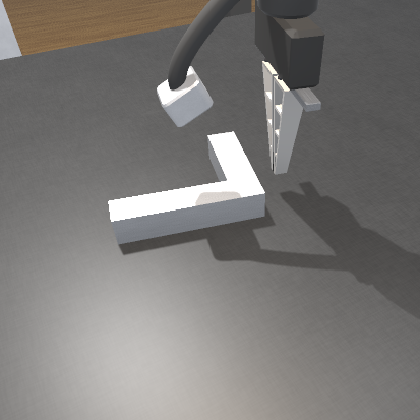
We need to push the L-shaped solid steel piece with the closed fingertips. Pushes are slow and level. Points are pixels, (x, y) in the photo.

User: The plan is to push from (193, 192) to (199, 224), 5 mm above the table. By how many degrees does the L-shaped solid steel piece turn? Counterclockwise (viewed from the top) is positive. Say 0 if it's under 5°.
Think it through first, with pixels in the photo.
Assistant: In the photo, it goes mostly down.
The center of mass is at (206, 191). Projected to the push's height, it's at (206, 198).
The push's line passes left of the center of mass.
Pushing down, left of the center of mass, turns it counterclockwise.
Answer: 6
